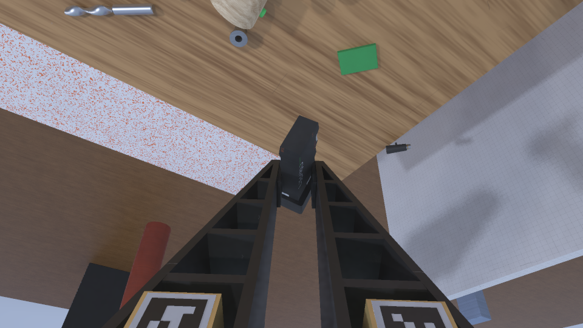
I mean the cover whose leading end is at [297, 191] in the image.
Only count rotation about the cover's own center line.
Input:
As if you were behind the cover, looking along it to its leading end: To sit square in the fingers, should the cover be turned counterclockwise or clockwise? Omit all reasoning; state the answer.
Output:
Counterclockwise
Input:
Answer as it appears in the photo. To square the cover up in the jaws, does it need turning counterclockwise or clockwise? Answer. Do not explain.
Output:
Counterclockwise
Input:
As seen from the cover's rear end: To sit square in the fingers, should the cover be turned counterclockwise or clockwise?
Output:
Counterclockwise
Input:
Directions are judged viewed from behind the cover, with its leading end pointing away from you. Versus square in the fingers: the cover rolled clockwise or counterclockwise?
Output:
Clockwise
